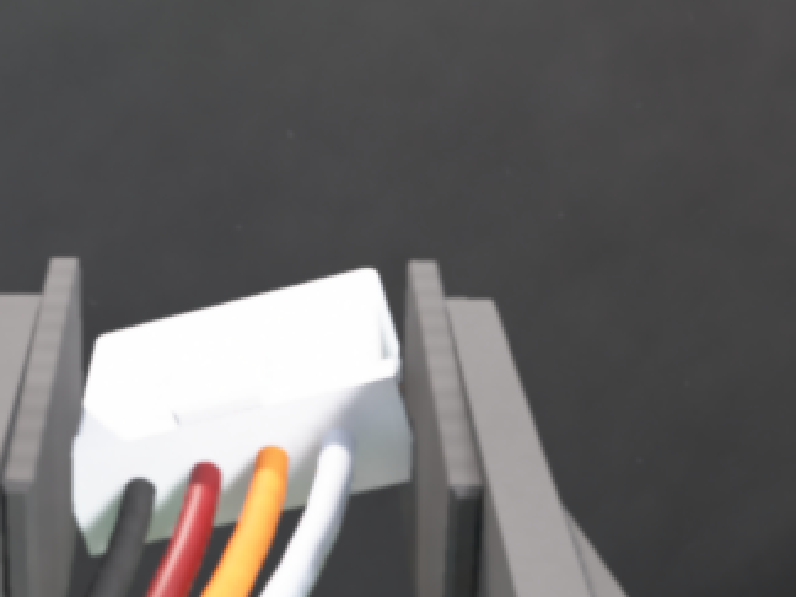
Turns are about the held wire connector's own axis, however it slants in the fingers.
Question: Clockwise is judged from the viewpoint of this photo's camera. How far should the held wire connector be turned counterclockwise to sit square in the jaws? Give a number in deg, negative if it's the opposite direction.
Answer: -16.9
